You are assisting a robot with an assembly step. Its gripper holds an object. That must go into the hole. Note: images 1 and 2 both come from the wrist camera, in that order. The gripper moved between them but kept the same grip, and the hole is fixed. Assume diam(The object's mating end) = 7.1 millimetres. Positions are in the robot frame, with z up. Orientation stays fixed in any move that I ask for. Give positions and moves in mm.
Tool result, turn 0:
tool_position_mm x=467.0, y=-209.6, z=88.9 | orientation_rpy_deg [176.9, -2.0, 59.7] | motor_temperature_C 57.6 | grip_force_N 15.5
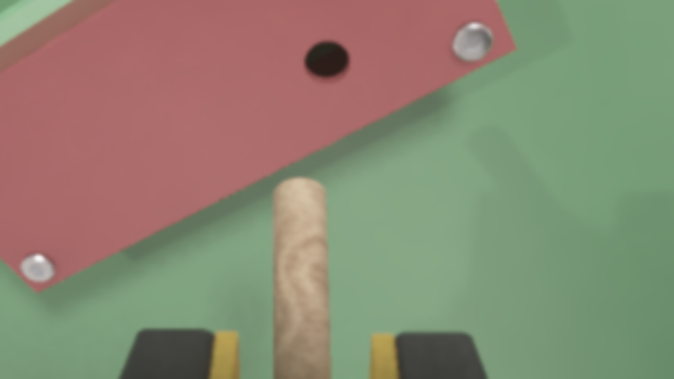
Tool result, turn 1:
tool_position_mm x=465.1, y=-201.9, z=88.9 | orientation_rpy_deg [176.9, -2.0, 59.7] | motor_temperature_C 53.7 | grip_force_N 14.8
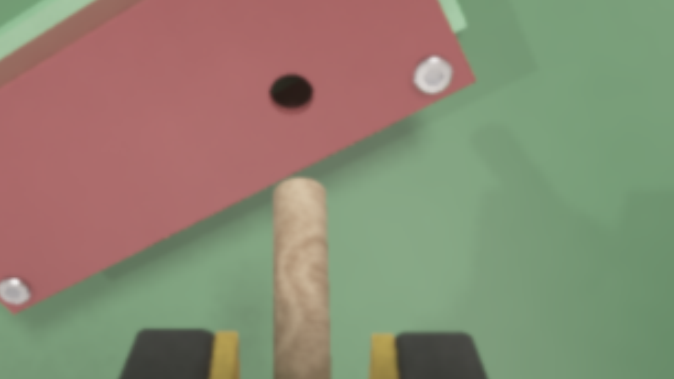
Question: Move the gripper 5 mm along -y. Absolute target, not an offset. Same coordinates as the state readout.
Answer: x=465.1, y=-206.9, z=88.9
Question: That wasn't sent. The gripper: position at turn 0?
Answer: x=467.0, y=-209.6, z=88.9
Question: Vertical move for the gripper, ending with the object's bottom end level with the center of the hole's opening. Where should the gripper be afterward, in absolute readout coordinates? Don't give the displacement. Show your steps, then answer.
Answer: Now at x=465.1, y=-201.9, z=88.9
Move by x=0.0, y=0.0, z=-32.2
x: 465.1 + 0.0 = 465.1
y: -201.9 + 0.0 = -201.9
z: 88.9 - 32.2 = 56.7
=> x=465.1, y=-201.9, z=56.7
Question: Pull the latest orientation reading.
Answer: [176.9, -2.0, 59.7]
